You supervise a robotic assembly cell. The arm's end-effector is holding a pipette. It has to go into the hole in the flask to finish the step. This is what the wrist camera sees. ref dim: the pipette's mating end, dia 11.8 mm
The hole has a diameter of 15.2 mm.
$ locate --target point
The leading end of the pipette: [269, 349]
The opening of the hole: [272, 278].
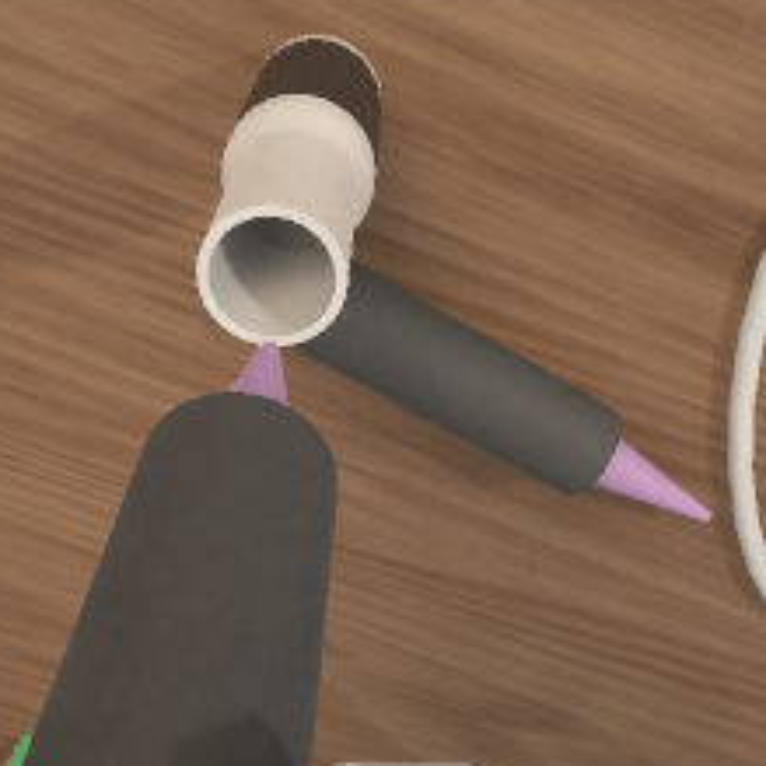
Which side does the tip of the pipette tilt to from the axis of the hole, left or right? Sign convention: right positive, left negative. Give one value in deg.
0

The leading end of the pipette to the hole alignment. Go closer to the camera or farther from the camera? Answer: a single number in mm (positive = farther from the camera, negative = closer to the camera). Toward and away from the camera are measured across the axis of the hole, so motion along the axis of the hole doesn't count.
-8.4

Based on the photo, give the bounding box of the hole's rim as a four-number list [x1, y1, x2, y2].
[207, 216, 336, 336]

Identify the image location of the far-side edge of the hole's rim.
[258, 334]

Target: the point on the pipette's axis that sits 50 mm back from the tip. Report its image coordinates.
[210, 603]

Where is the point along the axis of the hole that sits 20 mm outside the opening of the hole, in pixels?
[253, 350]

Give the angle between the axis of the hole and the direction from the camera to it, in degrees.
23 degrees

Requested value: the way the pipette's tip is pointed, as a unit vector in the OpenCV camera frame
[0.01, -0.50, 0.86]

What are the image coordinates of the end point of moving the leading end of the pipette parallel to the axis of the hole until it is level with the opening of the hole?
[271, 343]
